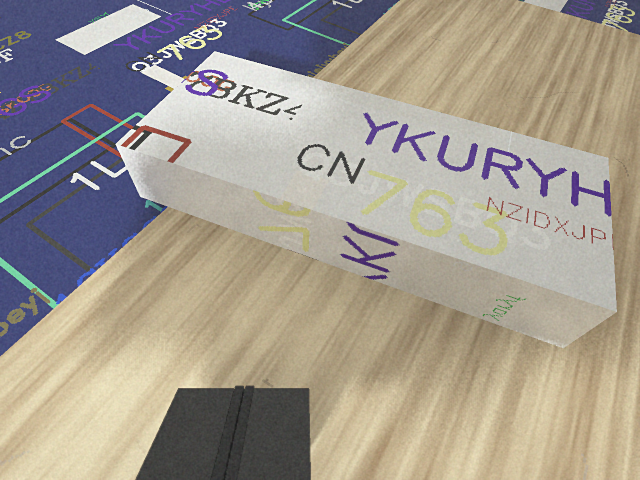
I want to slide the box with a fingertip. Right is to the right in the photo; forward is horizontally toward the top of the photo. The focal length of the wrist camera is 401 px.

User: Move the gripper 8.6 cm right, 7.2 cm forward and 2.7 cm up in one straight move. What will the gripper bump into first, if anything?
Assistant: The box
